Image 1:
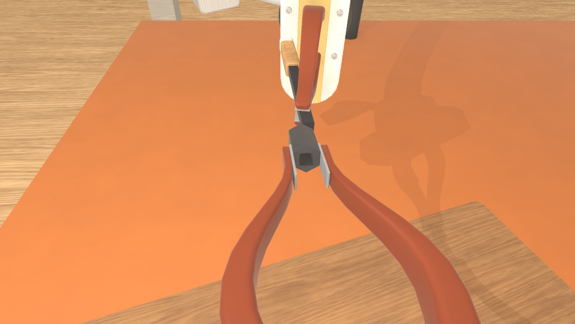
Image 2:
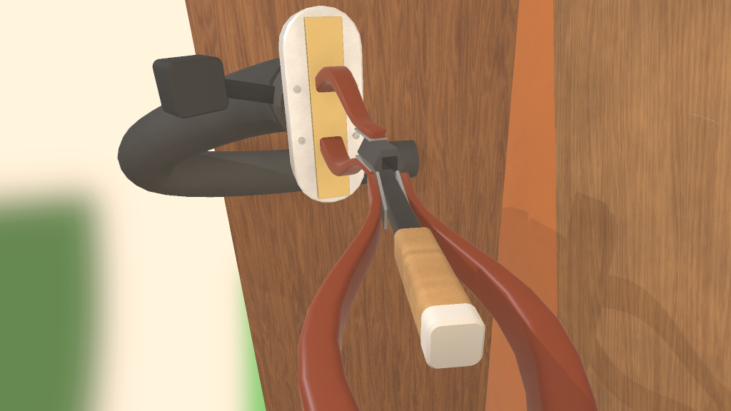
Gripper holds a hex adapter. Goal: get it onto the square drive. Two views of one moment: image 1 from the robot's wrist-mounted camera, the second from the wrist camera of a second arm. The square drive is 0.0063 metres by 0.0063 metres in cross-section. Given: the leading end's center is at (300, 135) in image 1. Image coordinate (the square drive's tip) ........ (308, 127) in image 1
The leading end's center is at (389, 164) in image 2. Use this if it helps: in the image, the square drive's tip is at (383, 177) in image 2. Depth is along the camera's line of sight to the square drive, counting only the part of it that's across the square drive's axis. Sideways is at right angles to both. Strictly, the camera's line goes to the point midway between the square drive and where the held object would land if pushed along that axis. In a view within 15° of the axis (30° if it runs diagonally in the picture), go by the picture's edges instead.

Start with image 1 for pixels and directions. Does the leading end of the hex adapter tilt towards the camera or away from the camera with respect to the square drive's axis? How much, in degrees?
12° away
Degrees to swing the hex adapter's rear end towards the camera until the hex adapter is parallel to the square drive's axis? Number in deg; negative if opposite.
-12
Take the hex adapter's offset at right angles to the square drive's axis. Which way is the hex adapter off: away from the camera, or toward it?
away
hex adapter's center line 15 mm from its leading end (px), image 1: (304, 150)
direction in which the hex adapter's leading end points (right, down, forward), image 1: [-0.08, -0.54, 0.84]
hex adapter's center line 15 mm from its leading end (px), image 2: (378, 155)
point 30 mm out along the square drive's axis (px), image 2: (376, 158)
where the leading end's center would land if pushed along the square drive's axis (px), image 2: (390, 166)
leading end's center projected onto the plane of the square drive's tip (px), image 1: (299, 132)
